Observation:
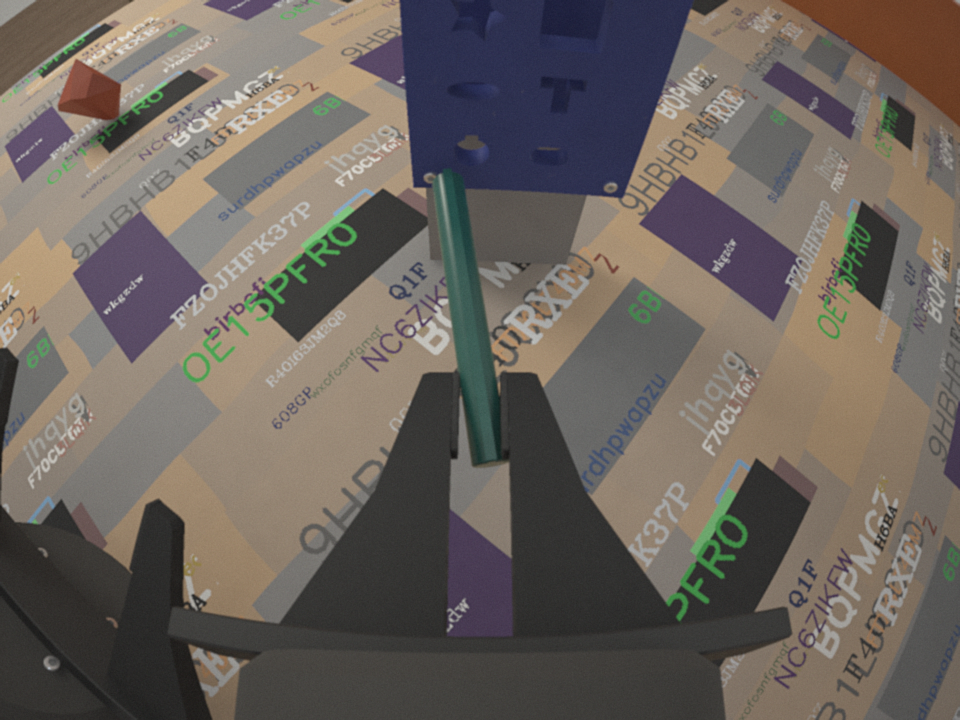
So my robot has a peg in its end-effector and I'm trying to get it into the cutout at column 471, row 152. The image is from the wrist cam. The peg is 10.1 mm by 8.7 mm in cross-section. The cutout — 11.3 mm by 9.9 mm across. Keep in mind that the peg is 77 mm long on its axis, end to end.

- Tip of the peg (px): (447, 180)
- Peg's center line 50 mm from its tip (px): (473, 349)
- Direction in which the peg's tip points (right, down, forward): [-0.15, -0.94, 0.31]
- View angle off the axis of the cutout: 42°
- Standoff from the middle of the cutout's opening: 4.3 mm
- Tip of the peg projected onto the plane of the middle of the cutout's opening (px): (448, 170)
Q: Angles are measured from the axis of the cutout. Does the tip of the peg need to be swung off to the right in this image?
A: Yes.
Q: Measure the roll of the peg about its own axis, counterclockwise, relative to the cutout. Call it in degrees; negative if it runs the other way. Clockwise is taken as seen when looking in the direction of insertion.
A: 2
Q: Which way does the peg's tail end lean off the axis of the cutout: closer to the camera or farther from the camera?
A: Farther
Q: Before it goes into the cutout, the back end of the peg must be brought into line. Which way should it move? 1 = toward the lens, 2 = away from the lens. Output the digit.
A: 1
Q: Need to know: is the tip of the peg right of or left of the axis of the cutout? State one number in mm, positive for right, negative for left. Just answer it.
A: -5.9
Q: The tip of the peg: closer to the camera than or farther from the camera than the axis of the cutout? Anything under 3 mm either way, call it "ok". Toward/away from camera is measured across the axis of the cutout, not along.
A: Farther
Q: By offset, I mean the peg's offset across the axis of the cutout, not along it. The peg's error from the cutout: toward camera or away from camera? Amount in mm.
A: Away from camera, 7.0 mm.
